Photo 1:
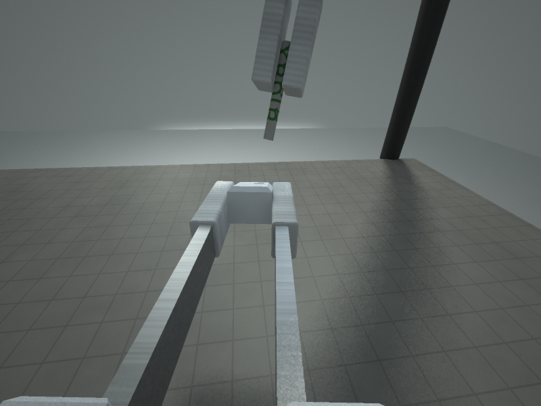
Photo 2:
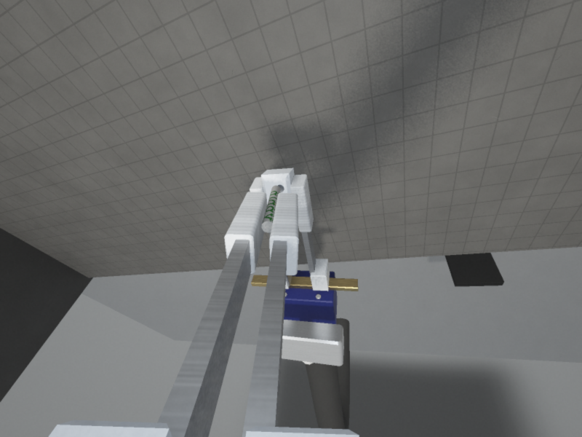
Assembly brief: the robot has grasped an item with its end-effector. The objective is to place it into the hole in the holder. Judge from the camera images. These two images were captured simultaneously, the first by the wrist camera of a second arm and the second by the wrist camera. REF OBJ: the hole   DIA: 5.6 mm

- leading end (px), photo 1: [268, 139]
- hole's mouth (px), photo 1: [259, 183]
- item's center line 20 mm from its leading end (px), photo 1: [276, 99]
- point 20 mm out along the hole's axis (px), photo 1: [259, 143]
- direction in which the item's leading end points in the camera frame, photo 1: [-0.21, 0.96, 0.21]
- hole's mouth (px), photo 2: [280, 188]
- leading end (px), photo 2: [276, 189]
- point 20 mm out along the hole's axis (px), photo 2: [272, 199]
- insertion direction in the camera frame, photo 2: [0.21, -0.43, 0.88]
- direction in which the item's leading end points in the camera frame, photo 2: [0.02, -0.45, 0.89]
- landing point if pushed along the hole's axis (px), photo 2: [285, 178]
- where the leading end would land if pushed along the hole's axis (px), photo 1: [267, 182]
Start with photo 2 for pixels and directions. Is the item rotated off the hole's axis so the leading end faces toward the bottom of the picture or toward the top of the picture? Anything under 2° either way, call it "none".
none
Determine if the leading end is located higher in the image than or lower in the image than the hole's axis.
higher
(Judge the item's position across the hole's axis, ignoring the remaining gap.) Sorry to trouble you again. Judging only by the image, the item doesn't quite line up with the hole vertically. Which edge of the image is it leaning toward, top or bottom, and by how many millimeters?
Top, 7.0 mm
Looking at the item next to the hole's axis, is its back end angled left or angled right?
right
